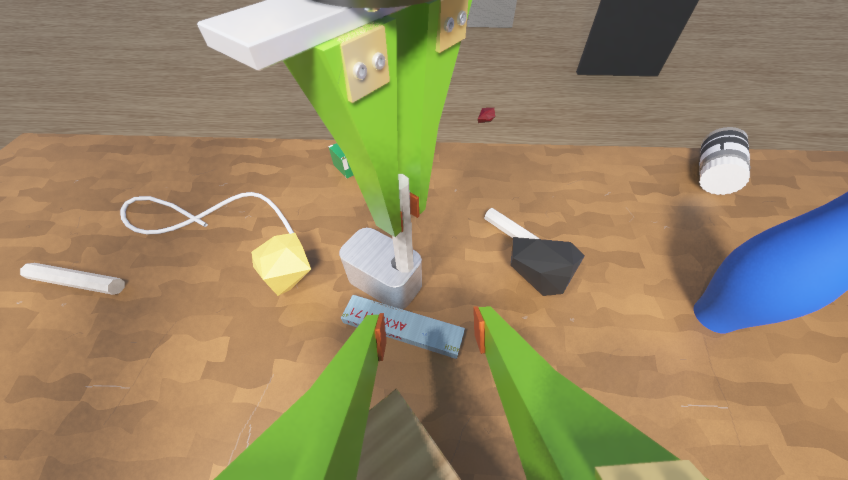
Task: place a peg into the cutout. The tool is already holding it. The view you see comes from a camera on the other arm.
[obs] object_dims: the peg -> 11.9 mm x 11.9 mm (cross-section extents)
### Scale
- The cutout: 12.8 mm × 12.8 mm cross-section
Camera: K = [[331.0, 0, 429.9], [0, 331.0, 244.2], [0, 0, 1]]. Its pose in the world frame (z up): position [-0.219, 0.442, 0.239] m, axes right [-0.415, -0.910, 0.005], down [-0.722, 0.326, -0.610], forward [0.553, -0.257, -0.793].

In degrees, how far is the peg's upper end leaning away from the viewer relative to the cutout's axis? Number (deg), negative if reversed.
0
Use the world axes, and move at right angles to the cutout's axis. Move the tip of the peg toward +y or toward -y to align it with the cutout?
+y
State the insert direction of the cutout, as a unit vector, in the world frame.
[0.00, 0.00, -1.00]
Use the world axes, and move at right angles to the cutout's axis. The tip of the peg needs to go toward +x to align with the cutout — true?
yes
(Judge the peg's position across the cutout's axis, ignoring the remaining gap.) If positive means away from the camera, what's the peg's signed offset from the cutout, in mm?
-3.0 mm
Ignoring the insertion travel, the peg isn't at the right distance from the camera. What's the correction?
Move it farther from the camera.
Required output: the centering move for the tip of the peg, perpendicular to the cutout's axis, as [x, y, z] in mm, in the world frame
[3.8, 2.2, 0.0]
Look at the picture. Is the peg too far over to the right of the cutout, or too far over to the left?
right
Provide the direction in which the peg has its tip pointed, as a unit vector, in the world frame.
[0.00, 0.00, -1.00]
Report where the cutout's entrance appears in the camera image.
(400, 262)
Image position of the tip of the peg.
(405, 265)
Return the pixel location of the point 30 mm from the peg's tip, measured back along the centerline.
(402, 238)
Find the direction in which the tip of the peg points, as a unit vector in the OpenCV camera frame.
[0.00, 0.61, 0.79]
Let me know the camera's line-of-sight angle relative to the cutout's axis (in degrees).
35°
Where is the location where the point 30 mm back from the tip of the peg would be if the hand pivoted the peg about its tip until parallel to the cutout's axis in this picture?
(402, 238)
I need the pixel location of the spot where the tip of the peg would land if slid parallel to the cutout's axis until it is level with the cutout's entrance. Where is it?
(405, 265)
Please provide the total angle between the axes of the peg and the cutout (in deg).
0°
